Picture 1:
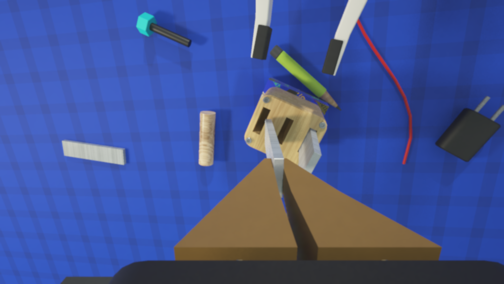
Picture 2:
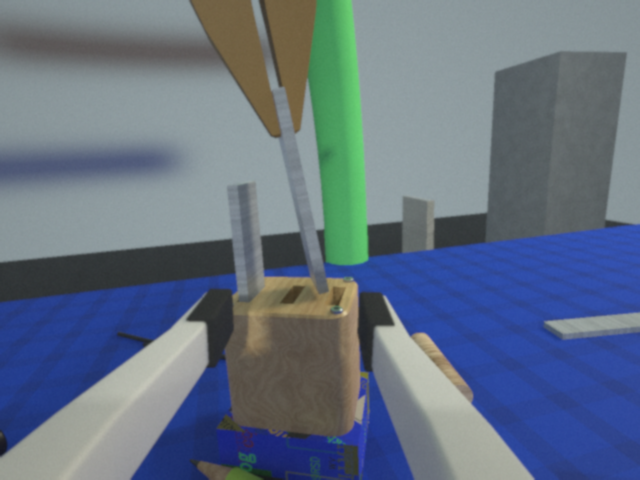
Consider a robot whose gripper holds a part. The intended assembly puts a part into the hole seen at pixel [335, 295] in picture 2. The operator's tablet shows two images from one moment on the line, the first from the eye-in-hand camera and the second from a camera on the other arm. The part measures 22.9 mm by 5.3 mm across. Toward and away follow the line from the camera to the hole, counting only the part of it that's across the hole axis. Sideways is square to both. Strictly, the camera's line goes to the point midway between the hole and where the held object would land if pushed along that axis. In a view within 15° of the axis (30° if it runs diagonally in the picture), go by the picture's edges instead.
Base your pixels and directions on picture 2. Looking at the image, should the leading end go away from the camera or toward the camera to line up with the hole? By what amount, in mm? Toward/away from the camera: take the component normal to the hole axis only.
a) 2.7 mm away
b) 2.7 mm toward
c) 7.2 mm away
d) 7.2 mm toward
d
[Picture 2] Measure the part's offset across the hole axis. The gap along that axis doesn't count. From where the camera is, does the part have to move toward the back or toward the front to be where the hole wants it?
front
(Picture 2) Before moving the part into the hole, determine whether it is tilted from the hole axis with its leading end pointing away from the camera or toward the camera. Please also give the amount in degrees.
Away, 3 degrees
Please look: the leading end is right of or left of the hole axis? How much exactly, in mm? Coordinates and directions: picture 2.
Left, 7.9 mm
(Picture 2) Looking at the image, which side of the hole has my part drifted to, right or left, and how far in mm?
Left, 7.9 mm
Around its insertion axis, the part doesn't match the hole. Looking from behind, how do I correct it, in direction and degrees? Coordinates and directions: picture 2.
Clockwise by 23°
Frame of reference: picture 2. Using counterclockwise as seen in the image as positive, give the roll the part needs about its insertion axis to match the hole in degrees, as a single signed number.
-23
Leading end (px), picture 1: (267, 131)
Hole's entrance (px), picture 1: (261, 121)
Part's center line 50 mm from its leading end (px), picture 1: (272, 150)
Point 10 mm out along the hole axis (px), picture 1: (259, 123)
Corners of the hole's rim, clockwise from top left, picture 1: (263, 106), (270, 110), (259, 134), (252, 131)
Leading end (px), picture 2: (319, 285)
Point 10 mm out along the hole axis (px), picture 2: (334, 276)
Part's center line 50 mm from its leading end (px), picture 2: (298, 190)
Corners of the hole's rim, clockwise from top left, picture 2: (332, 286), (346, 287), (339, 305), (323, 305)
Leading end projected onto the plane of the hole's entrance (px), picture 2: (319, 291)
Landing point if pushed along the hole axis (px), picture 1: (268, 130)
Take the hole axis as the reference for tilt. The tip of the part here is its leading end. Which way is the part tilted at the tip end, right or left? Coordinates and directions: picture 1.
Left
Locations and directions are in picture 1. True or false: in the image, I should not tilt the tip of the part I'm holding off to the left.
True
